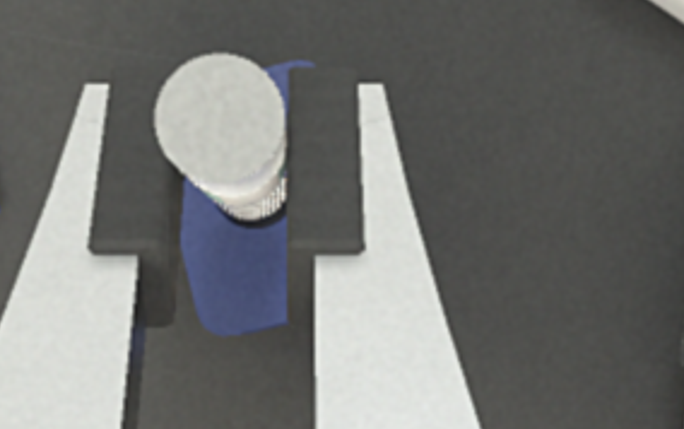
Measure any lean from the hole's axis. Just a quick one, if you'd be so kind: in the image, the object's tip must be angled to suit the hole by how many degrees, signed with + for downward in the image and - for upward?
+2°

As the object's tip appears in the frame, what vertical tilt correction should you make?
Tip tilted down

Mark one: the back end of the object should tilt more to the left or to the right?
left

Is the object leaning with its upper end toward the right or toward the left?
Its upper end is leaning toward the right.

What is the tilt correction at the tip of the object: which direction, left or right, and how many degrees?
Right, 2°
